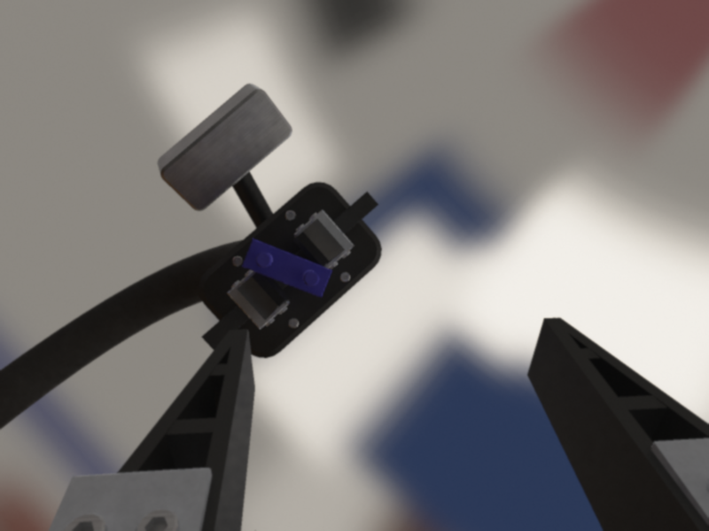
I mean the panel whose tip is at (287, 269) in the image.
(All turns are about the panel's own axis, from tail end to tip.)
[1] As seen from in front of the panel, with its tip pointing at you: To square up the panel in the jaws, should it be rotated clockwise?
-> yes
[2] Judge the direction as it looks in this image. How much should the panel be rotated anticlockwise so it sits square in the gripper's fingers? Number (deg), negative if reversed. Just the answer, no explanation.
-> -26.7
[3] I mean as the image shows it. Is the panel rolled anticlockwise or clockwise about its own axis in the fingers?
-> anticlockwise
